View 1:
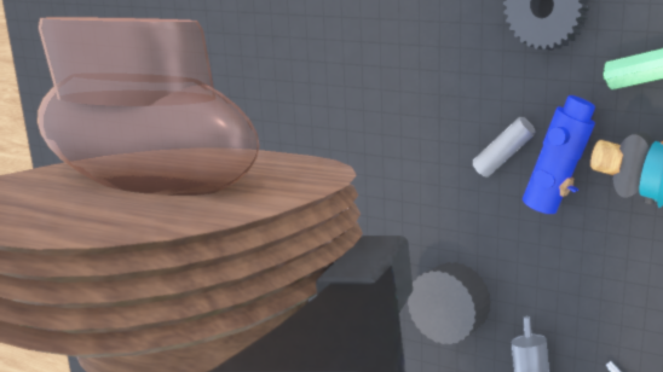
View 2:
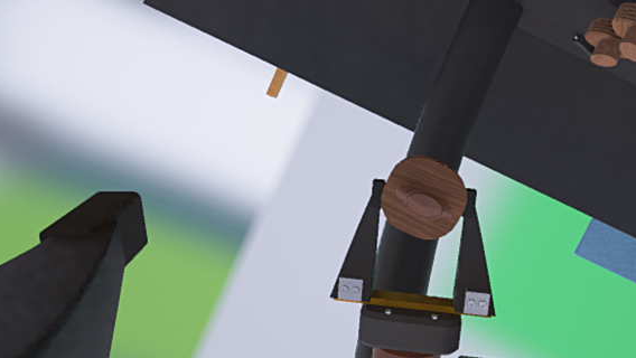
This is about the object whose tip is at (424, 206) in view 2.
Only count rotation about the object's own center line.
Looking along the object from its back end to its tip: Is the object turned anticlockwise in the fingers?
Yes

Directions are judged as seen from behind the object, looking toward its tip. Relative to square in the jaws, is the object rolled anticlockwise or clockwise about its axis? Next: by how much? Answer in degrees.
19° anticlockwise

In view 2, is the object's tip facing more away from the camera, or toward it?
Toward
